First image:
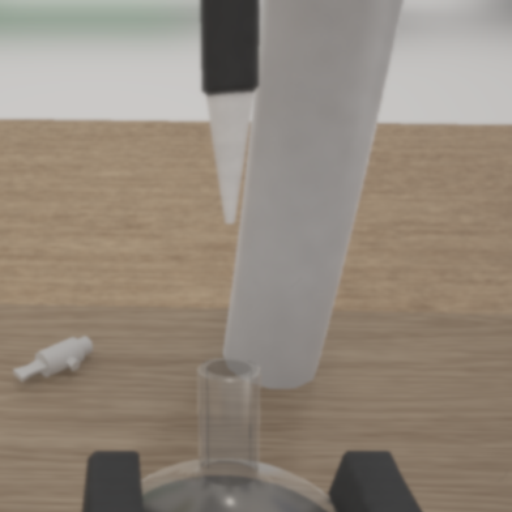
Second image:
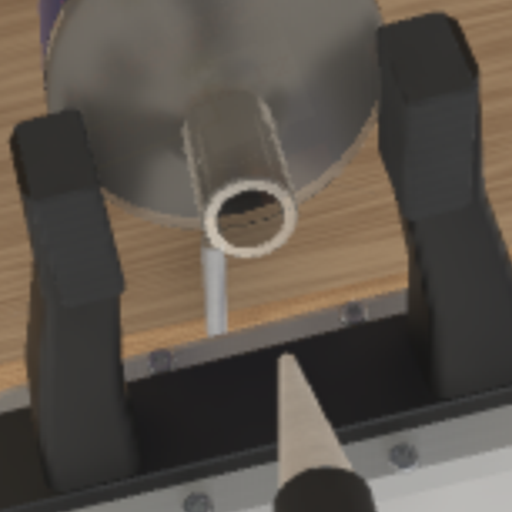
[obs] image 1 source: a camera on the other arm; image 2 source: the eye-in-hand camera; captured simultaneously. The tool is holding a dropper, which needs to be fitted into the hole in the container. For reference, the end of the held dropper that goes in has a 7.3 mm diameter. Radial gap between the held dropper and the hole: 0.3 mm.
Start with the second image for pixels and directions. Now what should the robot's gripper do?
It's lined up and straight, so slide it straight in.
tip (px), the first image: x=229, y=222
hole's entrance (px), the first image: x=228, y=367
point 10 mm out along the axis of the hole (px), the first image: x=228, y=314
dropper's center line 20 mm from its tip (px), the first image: x=229, y=95
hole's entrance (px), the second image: x=250, y=219
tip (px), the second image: x=286, y=359
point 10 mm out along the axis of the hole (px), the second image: x=262, y=269
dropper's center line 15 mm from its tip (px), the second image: x=311, y=459
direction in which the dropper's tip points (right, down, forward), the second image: [0.00, -0.60, 0.80]
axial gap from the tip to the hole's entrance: 26.1 mm
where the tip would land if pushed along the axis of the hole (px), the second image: x=251, y=219
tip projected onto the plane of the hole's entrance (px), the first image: x=229, y=367
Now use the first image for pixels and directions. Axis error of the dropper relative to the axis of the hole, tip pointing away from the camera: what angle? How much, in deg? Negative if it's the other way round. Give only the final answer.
0
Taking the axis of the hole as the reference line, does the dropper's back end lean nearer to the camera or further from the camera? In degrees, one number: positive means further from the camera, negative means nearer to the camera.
0
